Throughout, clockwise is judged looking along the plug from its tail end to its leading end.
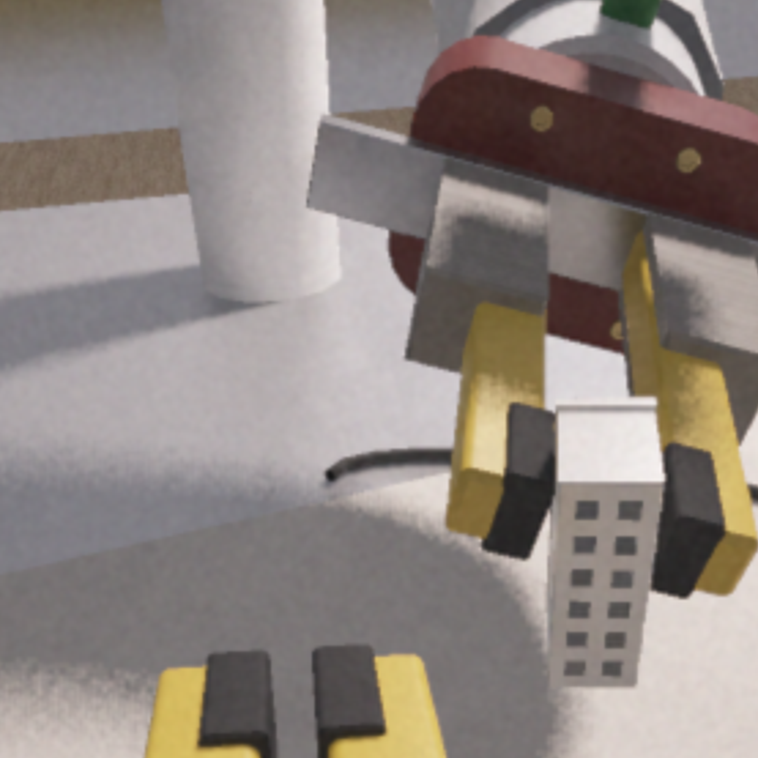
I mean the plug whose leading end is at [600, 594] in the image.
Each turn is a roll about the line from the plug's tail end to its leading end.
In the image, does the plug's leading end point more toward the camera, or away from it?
Toward
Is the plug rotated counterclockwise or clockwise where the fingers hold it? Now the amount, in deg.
16 degrees clockwise
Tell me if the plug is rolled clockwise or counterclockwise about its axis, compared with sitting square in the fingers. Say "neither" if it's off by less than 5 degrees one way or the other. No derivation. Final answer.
Clockwise
